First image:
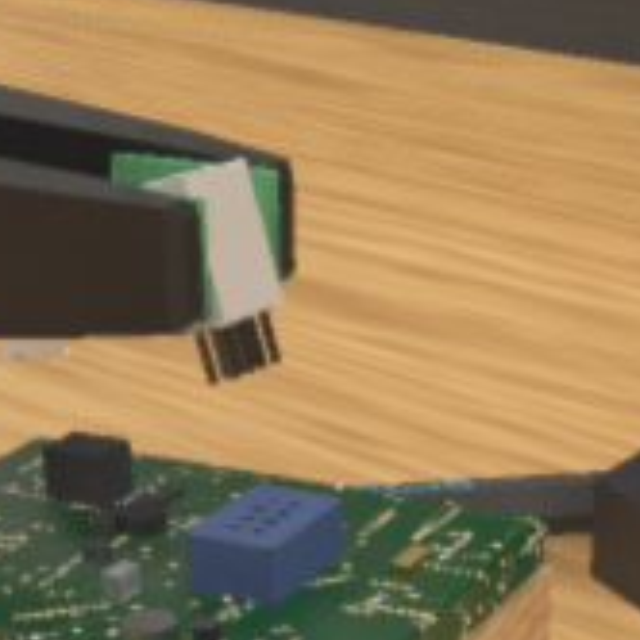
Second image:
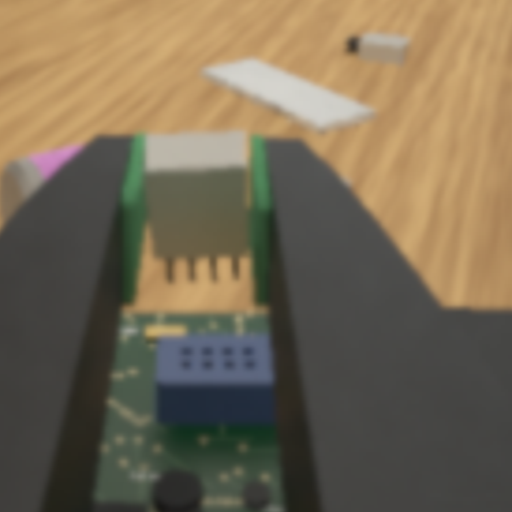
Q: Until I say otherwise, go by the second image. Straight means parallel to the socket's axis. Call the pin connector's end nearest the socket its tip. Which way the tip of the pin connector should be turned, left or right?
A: It should be turned to the left.
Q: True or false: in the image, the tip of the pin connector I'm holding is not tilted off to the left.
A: True
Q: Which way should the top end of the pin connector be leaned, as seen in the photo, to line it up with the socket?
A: Right
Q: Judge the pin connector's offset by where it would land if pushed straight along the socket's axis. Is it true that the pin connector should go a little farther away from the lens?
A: Yes
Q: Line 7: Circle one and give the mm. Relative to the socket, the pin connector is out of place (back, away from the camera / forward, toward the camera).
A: Forward, toward the camera, 3.8 mm
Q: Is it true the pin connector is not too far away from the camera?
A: Yes
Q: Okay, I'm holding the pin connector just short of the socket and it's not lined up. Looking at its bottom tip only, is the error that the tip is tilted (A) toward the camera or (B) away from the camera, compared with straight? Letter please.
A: B
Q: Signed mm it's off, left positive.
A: 2.6 mm
